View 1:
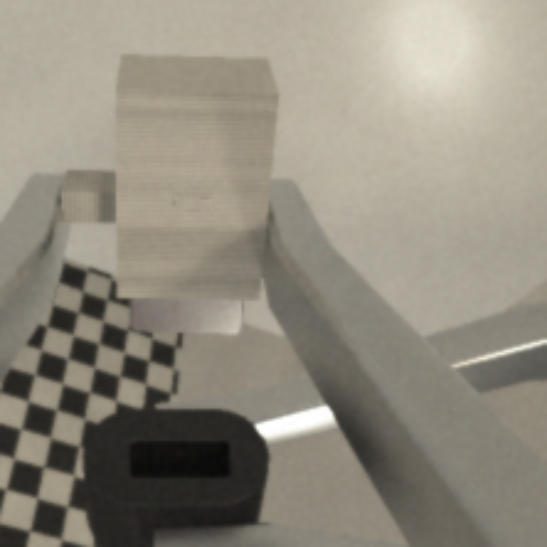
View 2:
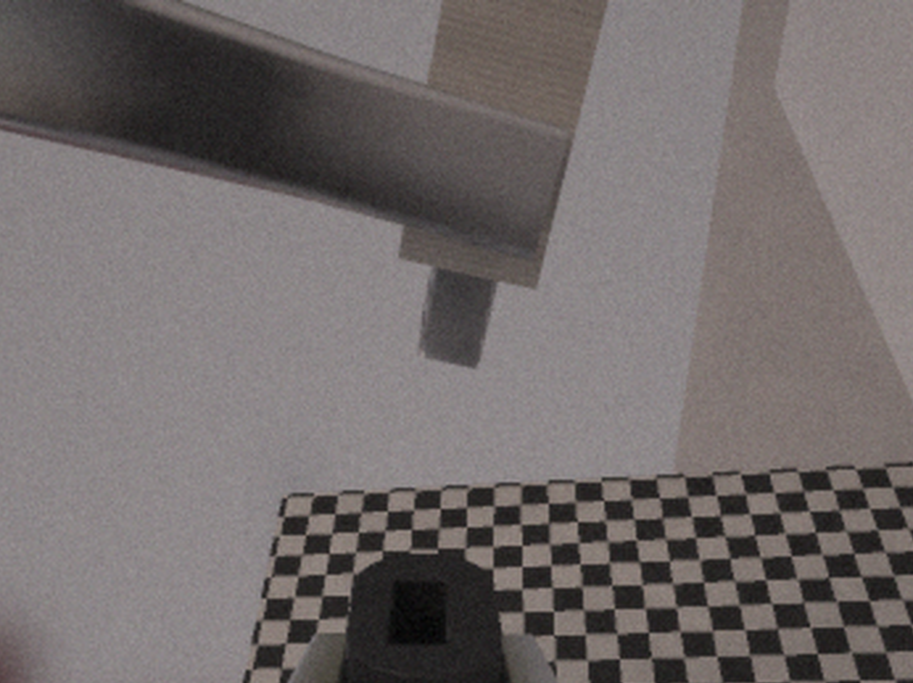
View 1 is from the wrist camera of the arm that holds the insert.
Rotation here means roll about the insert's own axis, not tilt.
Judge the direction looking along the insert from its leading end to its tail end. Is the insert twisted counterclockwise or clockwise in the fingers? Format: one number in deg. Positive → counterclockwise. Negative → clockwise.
0
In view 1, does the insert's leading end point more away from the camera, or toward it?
Away
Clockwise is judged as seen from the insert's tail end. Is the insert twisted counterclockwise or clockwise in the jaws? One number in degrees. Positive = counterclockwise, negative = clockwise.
0
